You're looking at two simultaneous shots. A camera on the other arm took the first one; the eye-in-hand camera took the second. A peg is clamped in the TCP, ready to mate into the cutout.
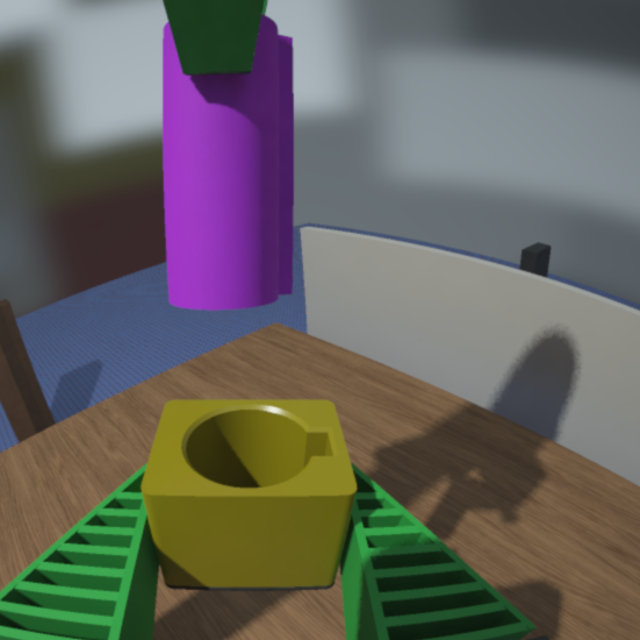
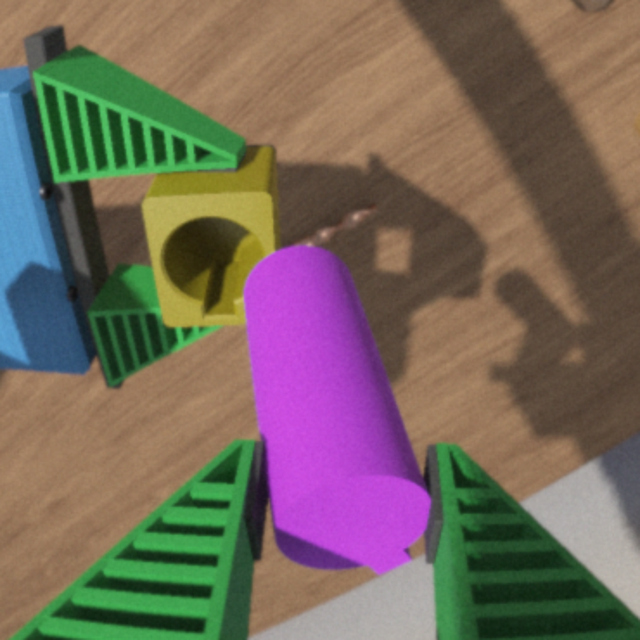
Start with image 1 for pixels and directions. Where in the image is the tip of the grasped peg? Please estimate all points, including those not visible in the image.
(223, 297)
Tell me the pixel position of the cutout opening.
(249, 441)
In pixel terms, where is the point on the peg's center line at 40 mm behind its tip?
(220, 118)
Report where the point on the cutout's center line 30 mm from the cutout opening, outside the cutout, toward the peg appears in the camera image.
(248, 298)
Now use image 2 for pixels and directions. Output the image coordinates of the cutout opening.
(213, 263)
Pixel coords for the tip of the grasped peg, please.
(298, 293)
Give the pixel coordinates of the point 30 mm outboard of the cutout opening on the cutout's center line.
(198, 338)
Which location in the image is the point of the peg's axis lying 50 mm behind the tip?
(340, 469)
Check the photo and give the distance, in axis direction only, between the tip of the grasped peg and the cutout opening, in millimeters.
22.7 mm
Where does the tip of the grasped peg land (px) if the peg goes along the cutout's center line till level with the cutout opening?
(299, 241)
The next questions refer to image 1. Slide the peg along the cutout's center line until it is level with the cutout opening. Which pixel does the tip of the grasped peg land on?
(226, 386)
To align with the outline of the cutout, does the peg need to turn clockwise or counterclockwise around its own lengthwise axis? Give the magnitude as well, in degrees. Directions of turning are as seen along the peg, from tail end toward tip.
Clockwise, 27.1°
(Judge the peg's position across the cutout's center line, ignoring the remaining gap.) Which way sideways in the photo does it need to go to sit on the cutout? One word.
right
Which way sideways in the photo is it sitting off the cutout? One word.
left
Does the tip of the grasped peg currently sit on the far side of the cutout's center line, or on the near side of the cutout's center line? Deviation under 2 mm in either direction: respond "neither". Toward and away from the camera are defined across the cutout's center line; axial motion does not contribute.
Far side
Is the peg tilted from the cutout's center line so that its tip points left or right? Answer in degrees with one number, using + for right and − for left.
0.0
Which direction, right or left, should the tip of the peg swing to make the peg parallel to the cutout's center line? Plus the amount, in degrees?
0.0°
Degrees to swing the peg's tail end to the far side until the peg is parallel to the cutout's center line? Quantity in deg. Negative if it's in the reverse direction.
-7.5
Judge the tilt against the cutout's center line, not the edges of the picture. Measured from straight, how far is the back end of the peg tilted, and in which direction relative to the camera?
7.5°, away from the camera
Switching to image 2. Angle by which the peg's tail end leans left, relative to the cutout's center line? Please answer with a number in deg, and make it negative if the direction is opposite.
-7.3
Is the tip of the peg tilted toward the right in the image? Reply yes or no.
no
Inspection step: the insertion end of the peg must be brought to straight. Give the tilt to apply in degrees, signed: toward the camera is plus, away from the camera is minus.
1.6°
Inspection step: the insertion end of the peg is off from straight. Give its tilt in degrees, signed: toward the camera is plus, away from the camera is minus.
-1.6°
